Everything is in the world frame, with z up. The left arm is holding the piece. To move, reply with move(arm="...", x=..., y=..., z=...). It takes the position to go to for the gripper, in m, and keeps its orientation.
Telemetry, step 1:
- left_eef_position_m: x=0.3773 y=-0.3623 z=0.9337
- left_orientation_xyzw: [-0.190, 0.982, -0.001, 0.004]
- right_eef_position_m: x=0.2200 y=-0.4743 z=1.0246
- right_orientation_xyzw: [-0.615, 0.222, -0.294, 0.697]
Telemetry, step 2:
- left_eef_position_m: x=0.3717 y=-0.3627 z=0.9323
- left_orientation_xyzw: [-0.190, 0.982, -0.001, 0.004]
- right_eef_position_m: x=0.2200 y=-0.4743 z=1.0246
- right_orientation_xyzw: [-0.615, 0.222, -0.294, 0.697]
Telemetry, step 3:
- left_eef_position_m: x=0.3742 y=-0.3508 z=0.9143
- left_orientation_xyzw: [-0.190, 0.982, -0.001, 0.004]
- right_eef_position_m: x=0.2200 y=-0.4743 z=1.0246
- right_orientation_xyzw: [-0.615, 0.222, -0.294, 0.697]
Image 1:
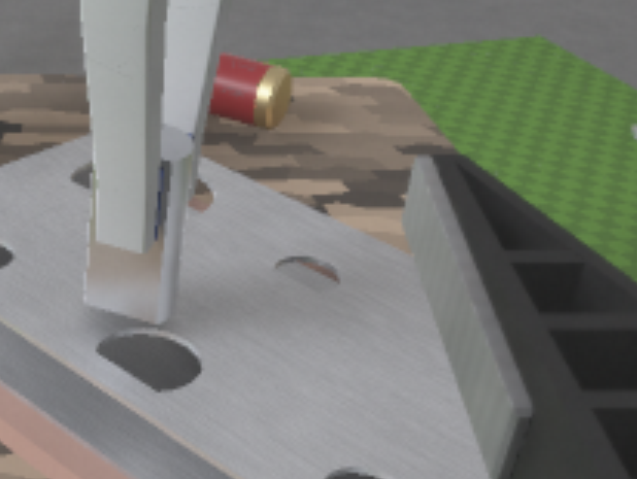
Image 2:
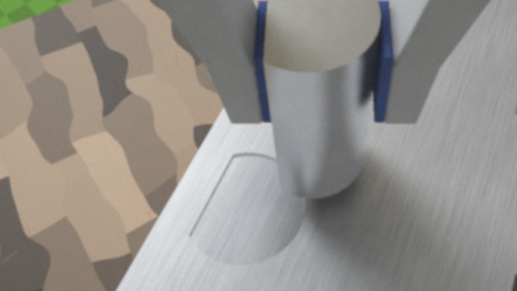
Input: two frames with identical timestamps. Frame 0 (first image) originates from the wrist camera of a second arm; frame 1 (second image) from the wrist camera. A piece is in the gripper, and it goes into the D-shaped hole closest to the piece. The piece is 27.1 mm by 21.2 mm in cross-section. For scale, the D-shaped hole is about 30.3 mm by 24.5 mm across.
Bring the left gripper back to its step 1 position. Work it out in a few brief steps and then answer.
Now at x=0.3742 y=-0.3508 z=0.9143
Move by x=0.0031 y=-0.0115 z=0.0194
x: 0.3742 + 0.0031 = 0.3773
y: -0.3508 - 0.0115 = -0.3623
z: 0.9143 + 0.0194 = 0.9337
Answer: move(arm="left", x=0.3773, y=-0.3623, z=0.9337)
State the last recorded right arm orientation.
[-0.615, 0.222, -0.294, 0.697]
